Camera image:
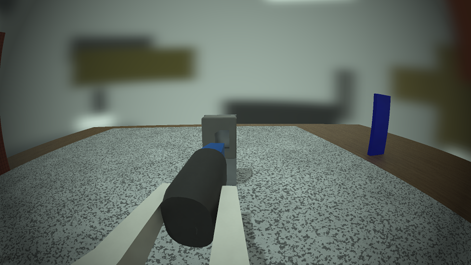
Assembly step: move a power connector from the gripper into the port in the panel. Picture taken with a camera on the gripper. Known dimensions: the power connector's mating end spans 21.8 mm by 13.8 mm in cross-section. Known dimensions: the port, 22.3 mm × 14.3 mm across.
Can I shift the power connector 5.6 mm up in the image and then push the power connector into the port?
Not yet. That move goes the wrong way. Swing the power connector's rear end 2 degrees right, pivoting on its tip. Move the power connector 5.6 mm down in the image. Then slide it straight in.
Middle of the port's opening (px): [222, 141]
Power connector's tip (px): [213, 159]
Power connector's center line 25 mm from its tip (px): [205, 179]
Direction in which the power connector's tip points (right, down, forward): [0.04, -0.23, 0.97]
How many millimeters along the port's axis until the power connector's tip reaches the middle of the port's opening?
Unclear from this far: roughly 57 to 76 mm. A closer look would settle it.
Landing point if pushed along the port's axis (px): [221, 135]
